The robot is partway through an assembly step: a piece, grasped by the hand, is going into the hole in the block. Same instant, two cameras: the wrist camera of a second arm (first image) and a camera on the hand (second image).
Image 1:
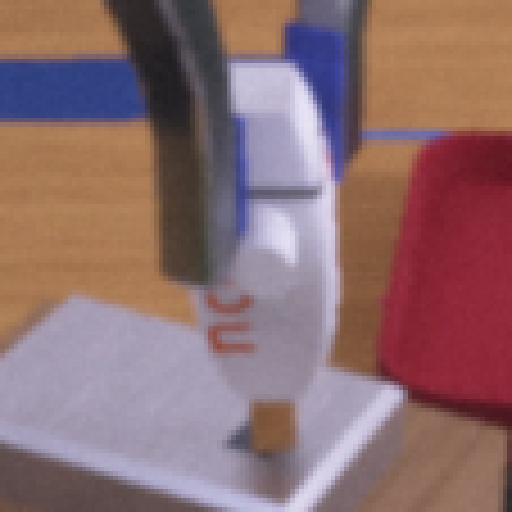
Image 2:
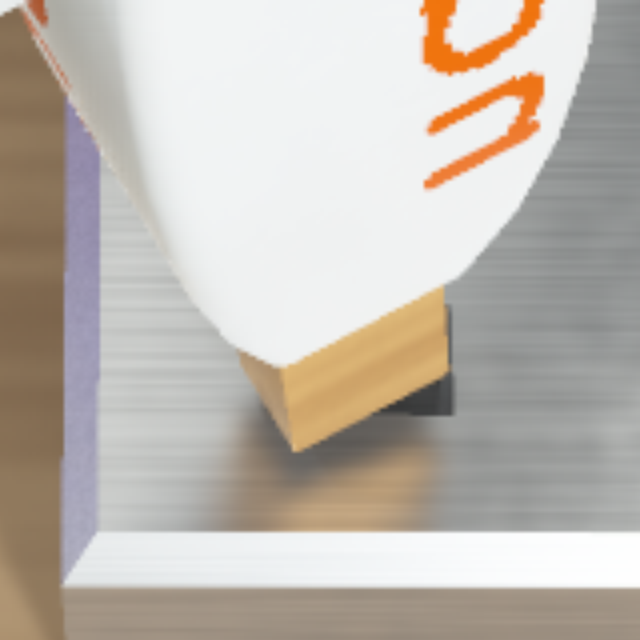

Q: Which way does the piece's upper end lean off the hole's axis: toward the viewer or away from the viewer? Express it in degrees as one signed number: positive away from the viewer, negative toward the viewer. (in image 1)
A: -7
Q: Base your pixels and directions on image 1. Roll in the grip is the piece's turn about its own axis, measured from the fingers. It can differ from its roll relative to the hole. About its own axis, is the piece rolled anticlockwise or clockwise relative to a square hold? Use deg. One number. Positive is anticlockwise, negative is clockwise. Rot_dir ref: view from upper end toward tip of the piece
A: +27
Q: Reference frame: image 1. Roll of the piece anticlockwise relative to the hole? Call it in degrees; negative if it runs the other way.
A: +27
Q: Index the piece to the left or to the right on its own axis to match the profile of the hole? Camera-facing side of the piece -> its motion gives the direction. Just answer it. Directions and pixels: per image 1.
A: left
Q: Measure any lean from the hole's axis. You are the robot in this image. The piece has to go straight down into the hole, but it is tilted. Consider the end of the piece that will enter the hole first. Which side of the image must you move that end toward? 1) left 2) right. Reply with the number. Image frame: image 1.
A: 1
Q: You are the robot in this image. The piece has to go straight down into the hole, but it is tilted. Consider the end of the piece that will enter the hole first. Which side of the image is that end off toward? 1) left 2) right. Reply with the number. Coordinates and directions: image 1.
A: 2
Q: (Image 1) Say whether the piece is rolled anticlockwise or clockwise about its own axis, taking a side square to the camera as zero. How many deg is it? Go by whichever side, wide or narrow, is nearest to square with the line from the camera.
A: Unclear from this view: somewhere between 25° clockwise and 4° anticlockwise. A closer look or another angle would help.
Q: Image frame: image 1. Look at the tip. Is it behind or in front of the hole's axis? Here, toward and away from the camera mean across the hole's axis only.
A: in front
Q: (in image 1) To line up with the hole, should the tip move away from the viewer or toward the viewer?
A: away
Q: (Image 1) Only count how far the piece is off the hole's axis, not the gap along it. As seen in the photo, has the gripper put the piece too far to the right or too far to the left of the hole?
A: It has put it too far to the right.
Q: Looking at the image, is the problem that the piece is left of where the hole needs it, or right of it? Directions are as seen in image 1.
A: It's right of it.
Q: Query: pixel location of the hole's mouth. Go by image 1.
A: (261, 434)
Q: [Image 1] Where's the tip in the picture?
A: (274, 429)
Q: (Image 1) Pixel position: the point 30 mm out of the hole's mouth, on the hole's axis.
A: (261, 237)
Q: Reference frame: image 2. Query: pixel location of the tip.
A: (344, 372)
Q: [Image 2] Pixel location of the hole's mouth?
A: (359, 359)
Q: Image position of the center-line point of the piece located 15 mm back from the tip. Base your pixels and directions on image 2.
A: (320, 173)
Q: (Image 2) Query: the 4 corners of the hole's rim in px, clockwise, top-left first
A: (266, 303), (450, 304), (454, 415), (267, 414)
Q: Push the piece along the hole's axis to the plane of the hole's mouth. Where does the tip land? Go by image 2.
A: (342, 399)
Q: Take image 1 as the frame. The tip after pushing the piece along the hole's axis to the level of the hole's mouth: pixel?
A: (274, 442)
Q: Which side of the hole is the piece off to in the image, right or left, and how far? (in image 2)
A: Left, 0.7 mm
